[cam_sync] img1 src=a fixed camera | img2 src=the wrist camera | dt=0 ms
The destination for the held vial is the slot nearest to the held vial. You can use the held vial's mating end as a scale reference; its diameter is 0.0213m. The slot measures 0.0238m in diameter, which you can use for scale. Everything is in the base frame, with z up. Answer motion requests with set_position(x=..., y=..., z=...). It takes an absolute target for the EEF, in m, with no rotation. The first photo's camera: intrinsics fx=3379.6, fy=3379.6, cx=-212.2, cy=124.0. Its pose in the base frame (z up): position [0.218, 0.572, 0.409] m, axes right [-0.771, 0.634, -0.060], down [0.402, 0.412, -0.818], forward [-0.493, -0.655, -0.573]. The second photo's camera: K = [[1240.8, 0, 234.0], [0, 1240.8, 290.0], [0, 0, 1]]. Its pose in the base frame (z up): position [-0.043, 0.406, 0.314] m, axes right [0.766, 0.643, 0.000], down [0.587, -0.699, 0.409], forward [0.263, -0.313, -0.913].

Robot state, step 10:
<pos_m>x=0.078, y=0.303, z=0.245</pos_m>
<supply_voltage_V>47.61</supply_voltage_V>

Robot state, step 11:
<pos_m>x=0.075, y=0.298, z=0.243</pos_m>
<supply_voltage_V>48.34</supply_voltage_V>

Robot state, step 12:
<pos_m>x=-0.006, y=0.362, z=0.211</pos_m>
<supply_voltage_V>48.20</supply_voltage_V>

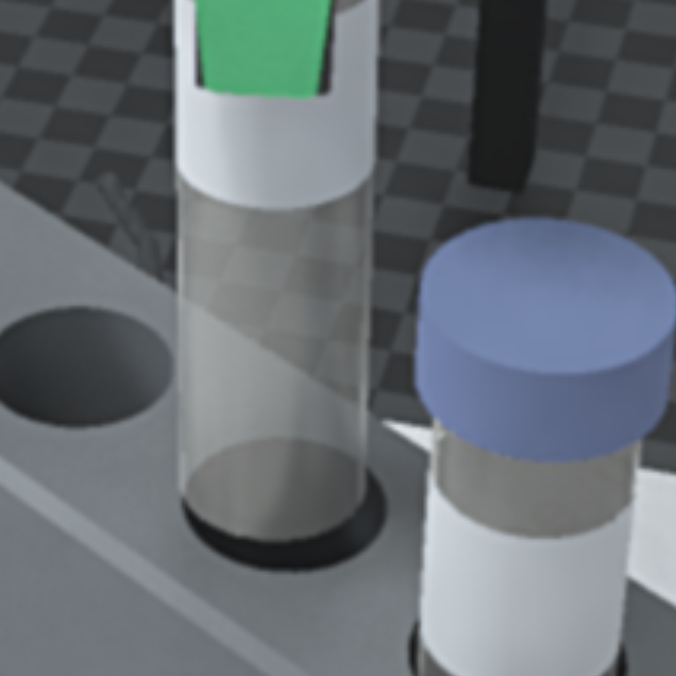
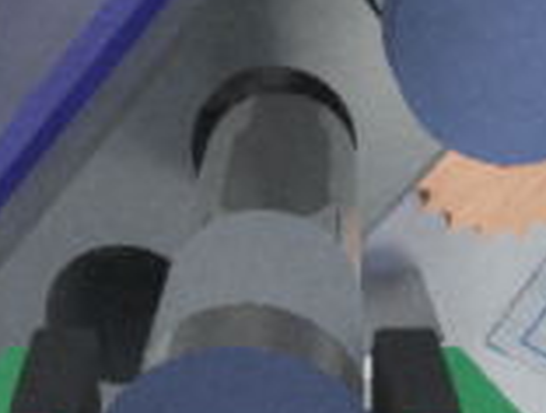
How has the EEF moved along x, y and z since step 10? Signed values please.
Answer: x=-0.084, y=0.059, z=-0.034
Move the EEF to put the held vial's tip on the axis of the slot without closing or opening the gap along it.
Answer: set_position(x=-0.008, y=0.362, z=0.211)
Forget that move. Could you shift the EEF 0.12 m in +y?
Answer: set_position(x=-0.006, y=0.482, z=0.211)
